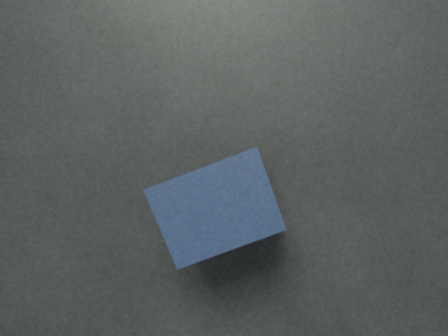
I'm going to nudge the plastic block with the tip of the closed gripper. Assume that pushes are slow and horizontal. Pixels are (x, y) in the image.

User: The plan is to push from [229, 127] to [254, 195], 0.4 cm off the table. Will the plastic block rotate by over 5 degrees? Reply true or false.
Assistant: true
